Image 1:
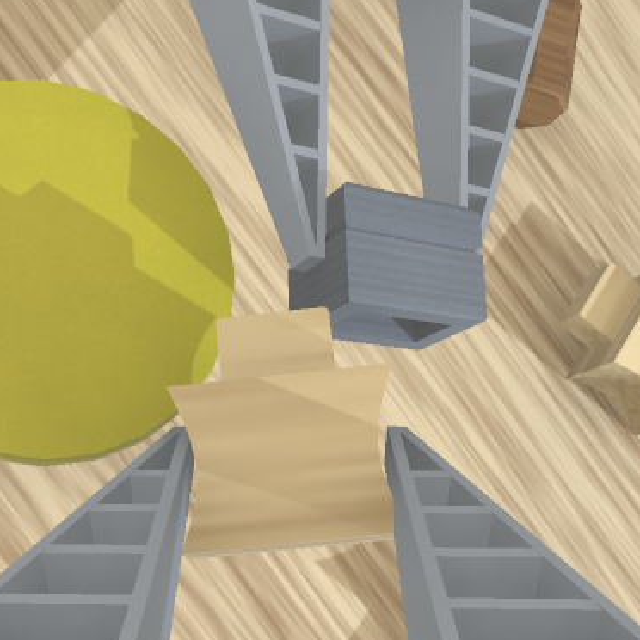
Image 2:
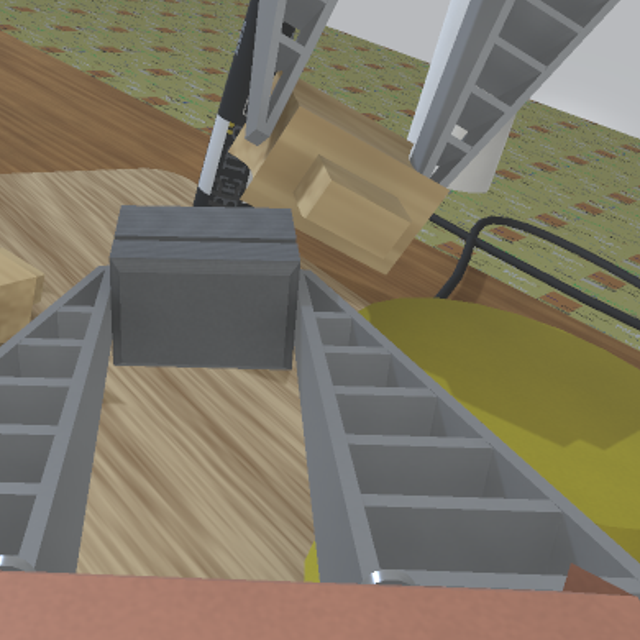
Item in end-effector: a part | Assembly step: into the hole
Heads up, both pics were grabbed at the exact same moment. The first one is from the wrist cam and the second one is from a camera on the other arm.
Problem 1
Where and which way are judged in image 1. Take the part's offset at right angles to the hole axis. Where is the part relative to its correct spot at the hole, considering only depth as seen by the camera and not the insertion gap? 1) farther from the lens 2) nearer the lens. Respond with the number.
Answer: 2

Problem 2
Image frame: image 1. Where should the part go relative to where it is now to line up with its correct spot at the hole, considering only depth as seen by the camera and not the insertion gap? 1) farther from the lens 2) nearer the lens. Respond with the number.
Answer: 1

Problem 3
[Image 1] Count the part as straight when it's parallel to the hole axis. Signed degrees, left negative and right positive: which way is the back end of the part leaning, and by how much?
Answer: +3.8°

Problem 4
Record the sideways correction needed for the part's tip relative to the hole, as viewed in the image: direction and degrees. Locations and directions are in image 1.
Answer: Right, 3.8°

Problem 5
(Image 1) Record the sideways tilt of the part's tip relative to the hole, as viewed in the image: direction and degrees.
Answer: Left, 3.8°

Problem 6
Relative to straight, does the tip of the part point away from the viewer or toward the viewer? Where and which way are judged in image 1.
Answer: toward

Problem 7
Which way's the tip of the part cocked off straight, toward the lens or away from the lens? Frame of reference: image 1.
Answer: Toward

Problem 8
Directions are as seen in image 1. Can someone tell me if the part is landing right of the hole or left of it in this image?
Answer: It's landing left of it.

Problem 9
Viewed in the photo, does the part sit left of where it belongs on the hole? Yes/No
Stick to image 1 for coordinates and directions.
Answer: Yes
